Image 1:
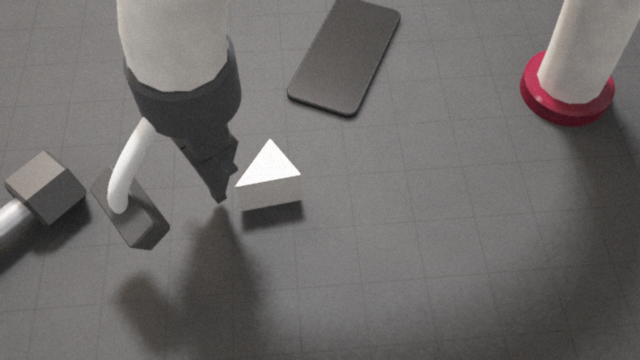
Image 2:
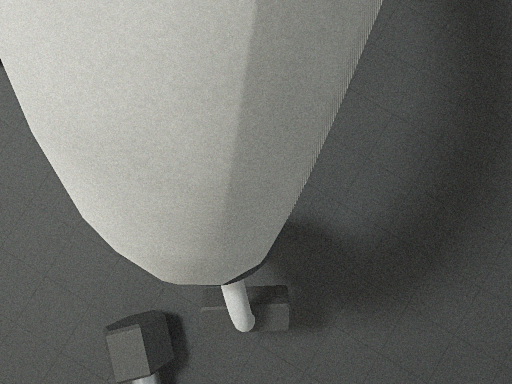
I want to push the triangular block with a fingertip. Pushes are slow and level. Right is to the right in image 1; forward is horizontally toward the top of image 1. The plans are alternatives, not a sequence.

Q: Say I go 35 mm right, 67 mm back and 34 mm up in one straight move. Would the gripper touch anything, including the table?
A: No.

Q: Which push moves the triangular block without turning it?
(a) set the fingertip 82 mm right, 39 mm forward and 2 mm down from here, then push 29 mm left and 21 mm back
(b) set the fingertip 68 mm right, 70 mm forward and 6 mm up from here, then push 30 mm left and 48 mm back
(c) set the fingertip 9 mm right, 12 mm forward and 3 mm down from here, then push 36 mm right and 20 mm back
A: (a)

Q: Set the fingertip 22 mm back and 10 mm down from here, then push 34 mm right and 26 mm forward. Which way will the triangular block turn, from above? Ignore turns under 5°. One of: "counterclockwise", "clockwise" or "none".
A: none

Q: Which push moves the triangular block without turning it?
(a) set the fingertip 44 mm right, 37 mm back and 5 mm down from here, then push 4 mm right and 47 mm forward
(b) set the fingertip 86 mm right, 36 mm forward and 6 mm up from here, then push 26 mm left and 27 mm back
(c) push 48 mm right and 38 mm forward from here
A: (a)

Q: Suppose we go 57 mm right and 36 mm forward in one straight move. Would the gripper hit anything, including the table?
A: Yes

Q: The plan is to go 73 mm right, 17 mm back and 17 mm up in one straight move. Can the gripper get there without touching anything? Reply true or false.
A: false

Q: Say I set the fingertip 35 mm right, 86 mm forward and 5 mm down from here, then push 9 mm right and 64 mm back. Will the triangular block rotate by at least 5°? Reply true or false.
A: true

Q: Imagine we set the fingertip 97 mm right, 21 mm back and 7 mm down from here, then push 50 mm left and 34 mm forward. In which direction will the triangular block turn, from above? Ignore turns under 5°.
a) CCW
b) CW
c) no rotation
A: a

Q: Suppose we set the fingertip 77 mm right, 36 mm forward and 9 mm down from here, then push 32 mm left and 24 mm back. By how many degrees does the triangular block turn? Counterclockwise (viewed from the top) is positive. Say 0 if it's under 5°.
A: 0
